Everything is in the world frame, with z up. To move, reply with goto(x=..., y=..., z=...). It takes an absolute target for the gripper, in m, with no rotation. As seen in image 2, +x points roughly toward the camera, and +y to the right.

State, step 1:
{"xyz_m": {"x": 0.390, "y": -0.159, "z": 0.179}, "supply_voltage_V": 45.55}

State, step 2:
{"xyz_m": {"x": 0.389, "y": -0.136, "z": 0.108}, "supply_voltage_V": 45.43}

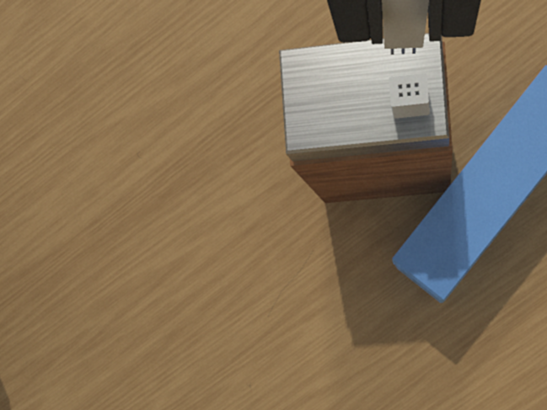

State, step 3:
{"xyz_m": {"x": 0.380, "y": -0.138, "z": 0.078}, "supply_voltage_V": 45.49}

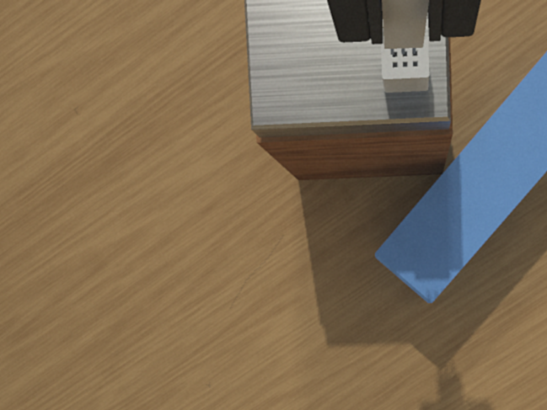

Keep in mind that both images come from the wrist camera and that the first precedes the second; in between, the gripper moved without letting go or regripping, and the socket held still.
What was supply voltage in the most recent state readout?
45.49 V
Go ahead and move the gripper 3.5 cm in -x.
goto(x=0.345, y=-0.138, z=0.078)
